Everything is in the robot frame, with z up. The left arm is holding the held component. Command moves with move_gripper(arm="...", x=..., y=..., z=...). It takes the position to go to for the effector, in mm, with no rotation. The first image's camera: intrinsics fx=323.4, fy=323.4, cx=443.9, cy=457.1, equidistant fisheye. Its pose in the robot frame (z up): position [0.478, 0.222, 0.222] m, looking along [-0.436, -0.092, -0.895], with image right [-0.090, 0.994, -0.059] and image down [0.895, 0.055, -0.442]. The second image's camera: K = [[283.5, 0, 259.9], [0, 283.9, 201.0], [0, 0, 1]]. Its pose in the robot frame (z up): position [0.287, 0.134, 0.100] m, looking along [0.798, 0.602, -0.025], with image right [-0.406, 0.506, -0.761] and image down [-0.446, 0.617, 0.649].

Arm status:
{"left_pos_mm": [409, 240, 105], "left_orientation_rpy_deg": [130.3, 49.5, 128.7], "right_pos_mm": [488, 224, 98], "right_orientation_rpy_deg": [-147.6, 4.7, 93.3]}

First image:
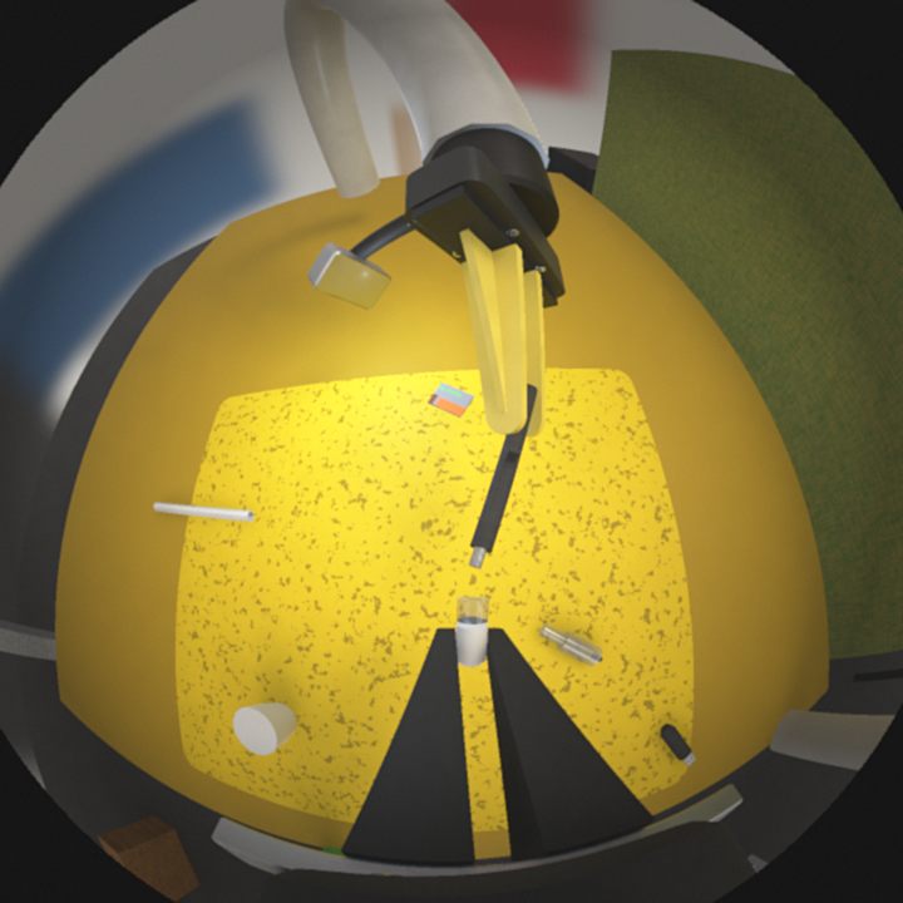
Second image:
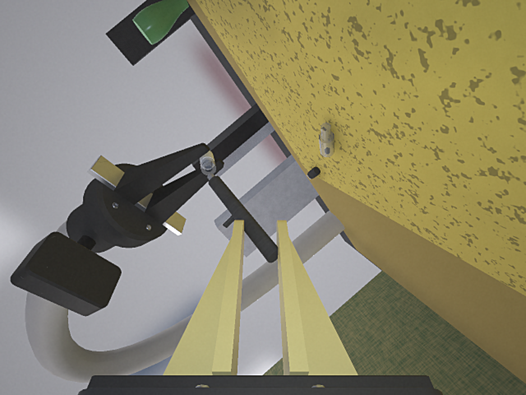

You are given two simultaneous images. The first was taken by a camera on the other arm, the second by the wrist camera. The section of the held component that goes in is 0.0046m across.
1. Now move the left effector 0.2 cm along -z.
move_gripper(arm="left", x=409, y=240, z=103)
